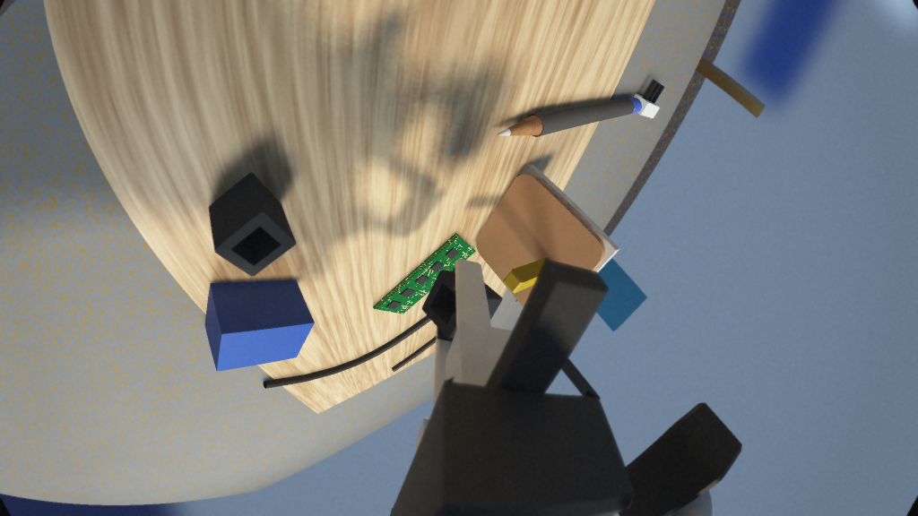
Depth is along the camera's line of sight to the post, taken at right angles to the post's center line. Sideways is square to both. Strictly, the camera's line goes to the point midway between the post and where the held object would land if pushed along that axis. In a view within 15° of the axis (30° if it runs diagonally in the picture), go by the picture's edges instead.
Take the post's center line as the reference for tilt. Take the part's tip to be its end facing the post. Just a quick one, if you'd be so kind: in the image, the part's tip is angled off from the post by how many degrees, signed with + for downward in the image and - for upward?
+15°
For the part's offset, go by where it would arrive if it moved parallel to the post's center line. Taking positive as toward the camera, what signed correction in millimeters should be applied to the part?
+3.7 mm
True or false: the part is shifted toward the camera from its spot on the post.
False
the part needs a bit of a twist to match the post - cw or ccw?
cw
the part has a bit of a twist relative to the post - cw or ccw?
ccw
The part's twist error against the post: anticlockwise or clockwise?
The twist error is anticlockwise.
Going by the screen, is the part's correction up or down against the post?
The correction is up on the screen.
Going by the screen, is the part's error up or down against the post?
The error is down on the screen.
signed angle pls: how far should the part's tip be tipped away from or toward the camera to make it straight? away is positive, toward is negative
-8°
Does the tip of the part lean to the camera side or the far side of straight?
It leans to the far side, by 8°.
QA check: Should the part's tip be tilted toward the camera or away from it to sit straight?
The tip should be tilted 8° toward the camera.
